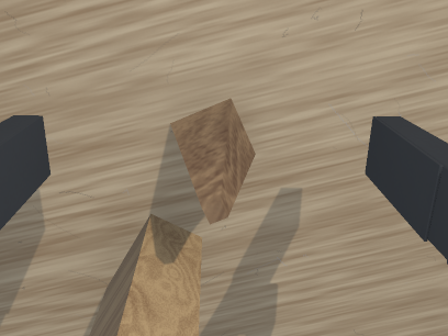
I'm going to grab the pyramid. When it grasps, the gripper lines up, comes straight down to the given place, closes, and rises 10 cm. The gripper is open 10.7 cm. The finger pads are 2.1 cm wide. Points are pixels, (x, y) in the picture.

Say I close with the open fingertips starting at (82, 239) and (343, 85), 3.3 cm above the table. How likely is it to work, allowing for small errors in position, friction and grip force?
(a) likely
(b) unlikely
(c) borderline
a
